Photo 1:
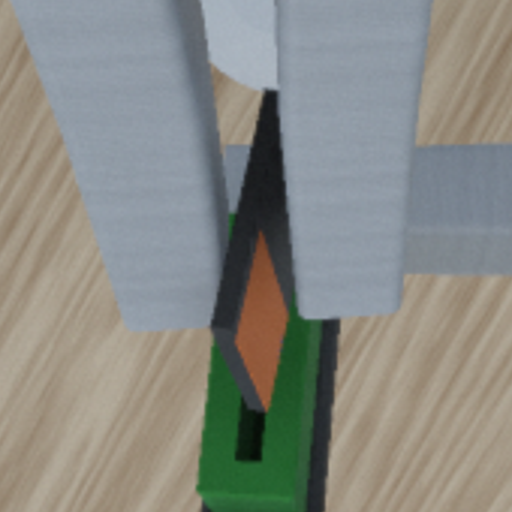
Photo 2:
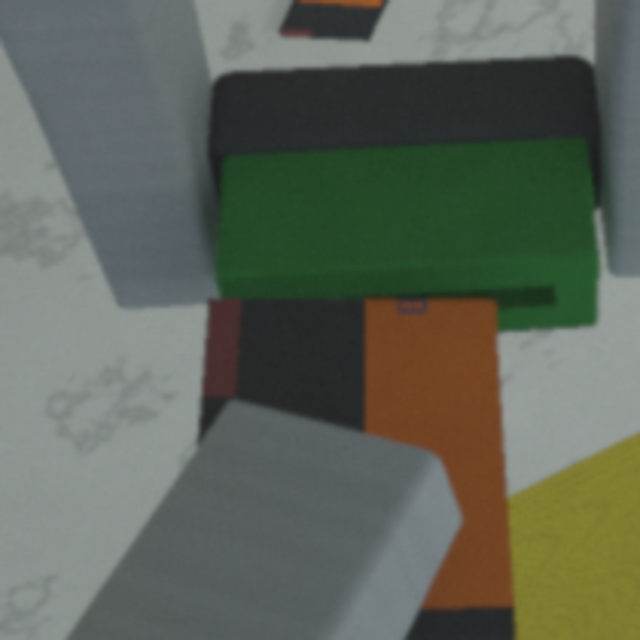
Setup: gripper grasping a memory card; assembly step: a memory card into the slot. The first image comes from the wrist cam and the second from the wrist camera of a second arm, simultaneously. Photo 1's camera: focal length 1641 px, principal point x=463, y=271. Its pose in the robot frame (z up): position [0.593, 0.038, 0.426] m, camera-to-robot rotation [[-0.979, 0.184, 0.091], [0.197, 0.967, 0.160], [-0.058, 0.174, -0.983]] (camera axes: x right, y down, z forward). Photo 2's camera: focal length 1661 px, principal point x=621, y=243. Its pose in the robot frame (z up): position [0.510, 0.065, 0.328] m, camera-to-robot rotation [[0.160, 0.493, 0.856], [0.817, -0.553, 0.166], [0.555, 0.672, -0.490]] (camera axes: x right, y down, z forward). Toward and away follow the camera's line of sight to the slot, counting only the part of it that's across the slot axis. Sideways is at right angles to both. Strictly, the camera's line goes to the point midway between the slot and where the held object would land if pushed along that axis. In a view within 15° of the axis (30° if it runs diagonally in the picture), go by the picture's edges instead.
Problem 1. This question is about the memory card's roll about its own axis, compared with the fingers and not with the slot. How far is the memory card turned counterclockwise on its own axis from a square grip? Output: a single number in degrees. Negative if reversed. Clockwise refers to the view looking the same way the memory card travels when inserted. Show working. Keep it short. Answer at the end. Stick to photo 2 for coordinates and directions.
Across its leading end, its midline runs from x=208, y=304 to x=494, y=306
Square in the fingers, that would run from x=215, y=326 to x=492, y=284
So it's rolled about 15° clockwise
Answer: -15
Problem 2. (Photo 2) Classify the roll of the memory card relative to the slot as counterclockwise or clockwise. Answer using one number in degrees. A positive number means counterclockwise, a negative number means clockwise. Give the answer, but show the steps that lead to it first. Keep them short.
Across its leading end, its midline runs from x=208, y=304 to x=494, y=306
Matched to the slot, that would run from x=210, y=313 to x=494, y=297
So it's rolled about 6° clockwise
Answer: -6
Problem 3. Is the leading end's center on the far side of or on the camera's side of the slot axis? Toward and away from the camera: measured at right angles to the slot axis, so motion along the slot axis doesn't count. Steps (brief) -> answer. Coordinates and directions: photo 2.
Photo 2: leading end at x=353, y=305, slot at x=412, y=304
Photo 1: leading end at x=280, y=306, slot at x=258, y=351
Let g be the gap along the axis, d the offset away from photo 2's camera, and s the offset to the right in photo 2
s ≈ -5.0 mm
In photo 2 it looks 0.0 mm out along the axis: 0.79 g + 0.62 d + 0.01 s = 0.0
In photo 1 it looks 4.1 mm across the axis (right is positive): -0.86 d - 0.51 s = 4.1
Solving: g = 1.5 mm, d = -1.8 mm
Answer: Camera's side
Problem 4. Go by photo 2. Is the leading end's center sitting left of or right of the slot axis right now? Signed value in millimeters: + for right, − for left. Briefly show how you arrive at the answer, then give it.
Leading end at x=353, y=305, slot at x=412, y=304
Gap along the axis ≈ 1.4 mm
Pushed straight in, it lands at x=353, y=292
Its miss has a component of 59.1 px left
Scale that way ≈ 11.71 px/mm
Offset = 59.1 / 11.71 = 5.0 mm
Answer: -5.0
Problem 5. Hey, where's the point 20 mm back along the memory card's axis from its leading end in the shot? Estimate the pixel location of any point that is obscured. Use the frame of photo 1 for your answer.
x=261, y=248
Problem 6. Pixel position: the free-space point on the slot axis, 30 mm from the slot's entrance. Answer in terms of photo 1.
x=224, y=267
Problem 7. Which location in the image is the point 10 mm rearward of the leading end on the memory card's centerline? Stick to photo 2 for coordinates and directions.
x=353, y=402
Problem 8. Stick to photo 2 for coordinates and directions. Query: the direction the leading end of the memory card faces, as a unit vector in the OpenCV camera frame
[-0.10, -0.76, 0.64]
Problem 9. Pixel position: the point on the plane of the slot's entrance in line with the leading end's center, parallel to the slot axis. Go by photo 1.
x=281, y=310
